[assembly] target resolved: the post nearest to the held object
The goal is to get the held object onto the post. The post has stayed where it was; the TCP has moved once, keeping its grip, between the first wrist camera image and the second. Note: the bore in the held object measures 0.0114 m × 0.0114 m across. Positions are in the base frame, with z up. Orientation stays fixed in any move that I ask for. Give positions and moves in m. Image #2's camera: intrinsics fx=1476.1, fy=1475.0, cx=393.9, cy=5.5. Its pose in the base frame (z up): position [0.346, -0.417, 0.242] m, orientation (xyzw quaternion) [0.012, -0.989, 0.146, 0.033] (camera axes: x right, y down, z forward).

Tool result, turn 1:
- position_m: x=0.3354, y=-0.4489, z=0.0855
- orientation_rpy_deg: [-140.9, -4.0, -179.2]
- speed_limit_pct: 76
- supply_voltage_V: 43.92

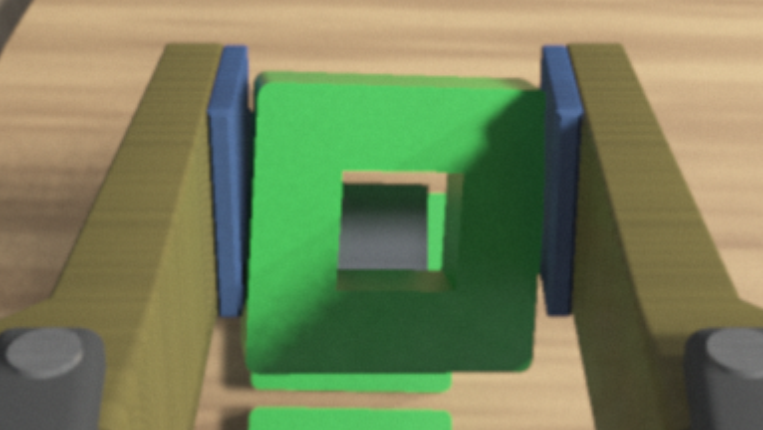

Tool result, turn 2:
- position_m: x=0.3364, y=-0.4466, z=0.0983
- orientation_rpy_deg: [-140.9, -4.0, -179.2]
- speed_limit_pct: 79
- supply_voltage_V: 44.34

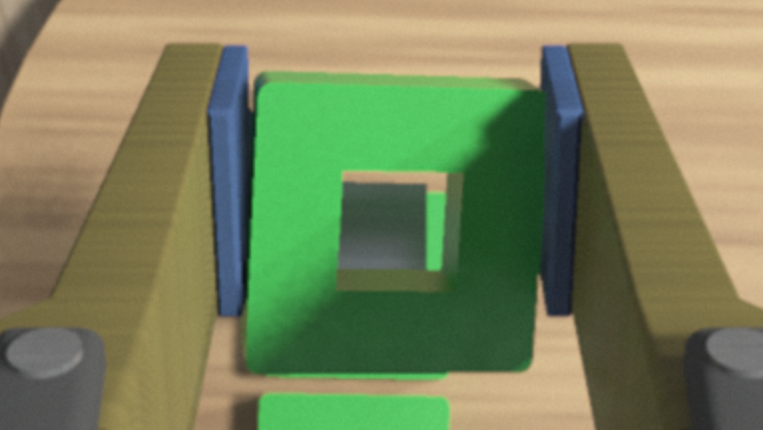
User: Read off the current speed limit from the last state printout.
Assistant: 79%
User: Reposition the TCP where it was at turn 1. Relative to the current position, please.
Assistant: x=-0.0010, y=-0.0023, z=-0.0128
